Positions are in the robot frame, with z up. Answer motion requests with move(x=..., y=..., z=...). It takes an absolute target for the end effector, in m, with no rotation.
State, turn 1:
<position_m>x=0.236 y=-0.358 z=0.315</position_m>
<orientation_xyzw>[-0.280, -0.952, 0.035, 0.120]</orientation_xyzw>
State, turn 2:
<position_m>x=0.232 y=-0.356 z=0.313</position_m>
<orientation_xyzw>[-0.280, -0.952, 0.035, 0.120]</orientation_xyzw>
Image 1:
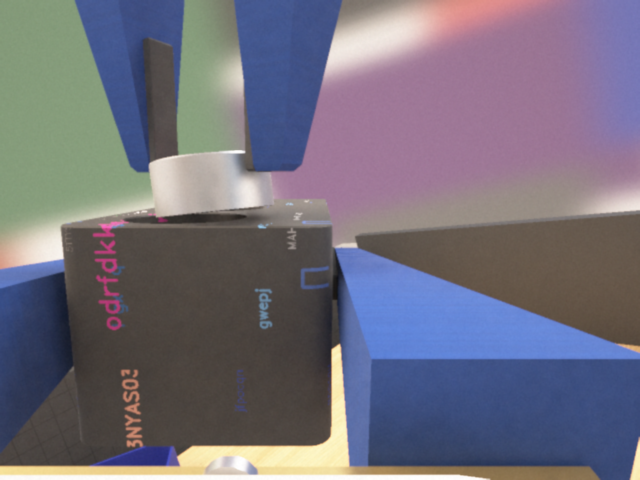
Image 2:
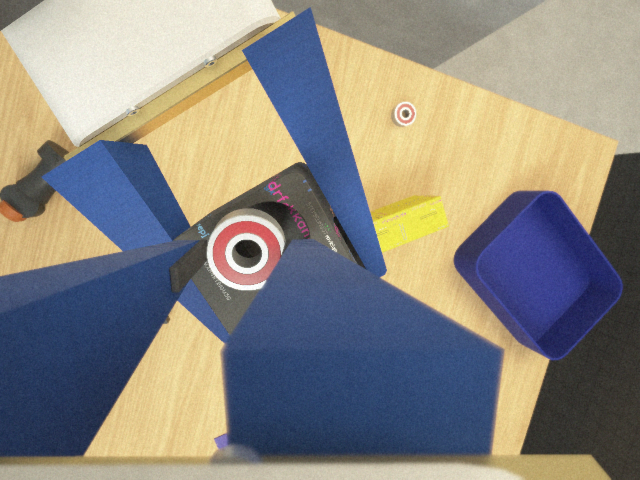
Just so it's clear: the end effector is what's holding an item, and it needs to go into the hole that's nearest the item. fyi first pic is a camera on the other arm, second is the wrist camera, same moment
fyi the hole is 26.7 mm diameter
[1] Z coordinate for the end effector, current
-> 0.313

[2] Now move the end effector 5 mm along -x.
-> move(x=0.227, y=-0.356, z=0.313)

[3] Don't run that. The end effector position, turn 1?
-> x=0.236 y=-0.358 z=0.315
